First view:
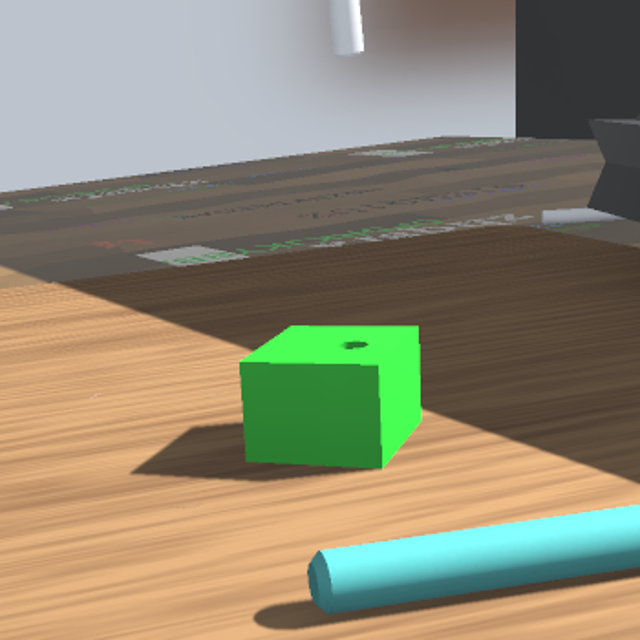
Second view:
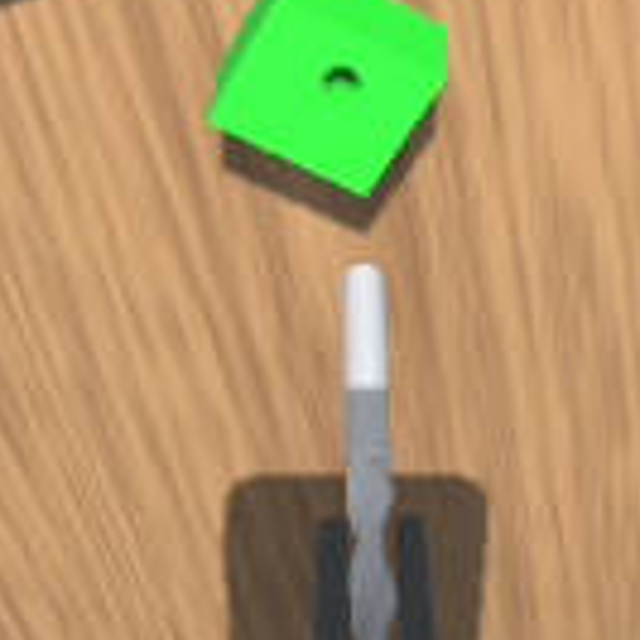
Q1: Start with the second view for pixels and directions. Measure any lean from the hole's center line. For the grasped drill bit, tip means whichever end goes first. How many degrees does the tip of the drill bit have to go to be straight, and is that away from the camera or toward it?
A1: 4°, away from the camera
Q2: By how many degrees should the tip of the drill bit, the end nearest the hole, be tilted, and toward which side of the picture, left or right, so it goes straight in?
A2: 3° to the right
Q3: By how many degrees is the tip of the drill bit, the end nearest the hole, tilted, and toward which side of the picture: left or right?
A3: 3° to the left
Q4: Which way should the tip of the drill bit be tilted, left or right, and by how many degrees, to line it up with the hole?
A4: Right, 3 degrees
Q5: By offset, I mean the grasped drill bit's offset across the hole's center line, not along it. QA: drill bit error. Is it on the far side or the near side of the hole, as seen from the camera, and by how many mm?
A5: Near side, 1 mm
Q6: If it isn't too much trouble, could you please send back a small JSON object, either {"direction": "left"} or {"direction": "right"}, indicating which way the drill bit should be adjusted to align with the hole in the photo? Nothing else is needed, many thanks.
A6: {"direction": "left"}
